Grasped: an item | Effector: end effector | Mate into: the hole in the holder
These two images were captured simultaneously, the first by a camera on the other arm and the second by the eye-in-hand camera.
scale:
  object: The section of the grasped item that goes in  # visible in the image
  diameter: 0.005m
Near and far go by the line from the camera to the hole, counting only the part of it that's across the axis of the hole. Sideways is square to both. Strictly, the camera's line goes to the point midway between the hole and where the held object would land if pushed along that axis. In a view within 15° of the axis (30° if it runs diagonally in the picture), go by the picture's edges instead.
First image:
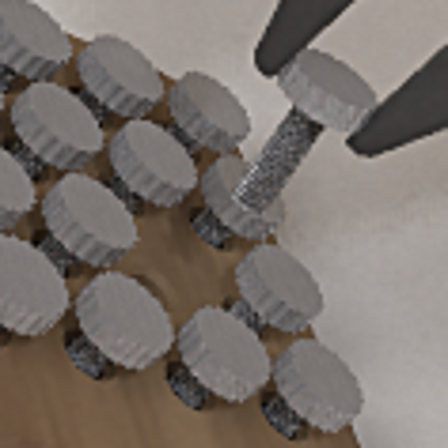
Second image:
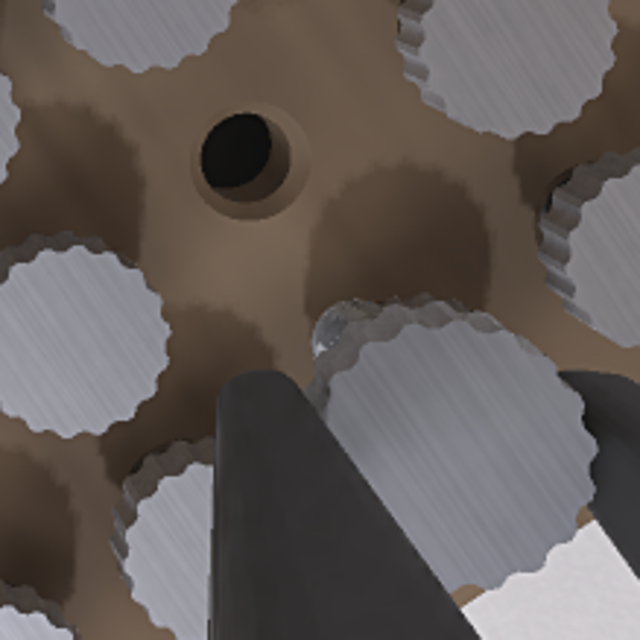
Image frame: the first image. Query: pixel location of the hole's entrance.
(154, 288)
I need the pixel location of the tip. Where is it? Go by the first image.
(247, 203)
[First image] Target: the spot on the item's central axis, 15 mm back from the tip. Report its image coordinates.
(314, 108)
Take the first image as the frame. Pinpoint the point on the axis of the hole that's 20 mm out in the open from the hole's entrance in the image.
(256, 187)
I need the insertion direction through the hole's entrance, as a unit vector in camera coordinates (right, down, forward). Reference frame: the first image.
[-0.62, 0.63, 0.46]
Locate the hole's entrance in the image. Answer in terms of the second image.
(250, 161)
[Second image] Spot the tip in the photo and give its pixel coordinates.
(357, 342)
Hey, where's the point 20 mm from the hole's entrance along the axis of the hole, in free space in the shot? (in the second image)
(364, 242)
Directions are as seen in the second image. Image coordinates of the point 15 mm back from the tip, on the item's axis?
(425, 424)
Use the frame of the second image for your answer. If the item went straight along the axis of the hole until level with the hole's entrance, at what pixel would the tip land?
(242, 243)
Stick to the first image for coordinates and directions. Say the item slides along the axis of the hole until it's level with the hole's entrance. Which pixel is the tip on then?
(142, 306)
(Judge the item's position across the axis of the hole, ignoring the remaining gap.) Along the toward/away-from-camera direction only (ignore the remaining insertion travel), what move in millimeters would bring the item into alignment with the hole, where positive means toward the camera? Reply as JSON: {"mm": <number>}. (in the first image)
{"mm": -5}
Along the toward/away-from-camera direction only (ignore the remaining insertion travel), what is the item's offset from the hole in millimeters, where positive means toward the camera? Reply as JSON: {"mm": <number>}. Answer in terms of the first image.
{"mm": 5}
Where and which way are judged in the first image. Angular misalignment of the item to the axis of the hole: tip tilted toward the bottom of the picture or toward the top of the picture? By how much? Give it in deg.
Down, 9°
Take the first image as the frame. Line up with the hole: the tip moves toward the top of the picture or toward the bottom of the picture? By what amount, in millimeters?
Up, 1 mm
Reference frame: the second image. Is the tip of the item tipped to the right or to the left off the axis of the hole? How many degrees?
Right, 9°
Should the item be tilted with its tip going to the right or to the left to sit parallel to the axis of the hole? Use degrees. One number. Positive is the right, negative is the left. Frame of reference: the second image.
-9
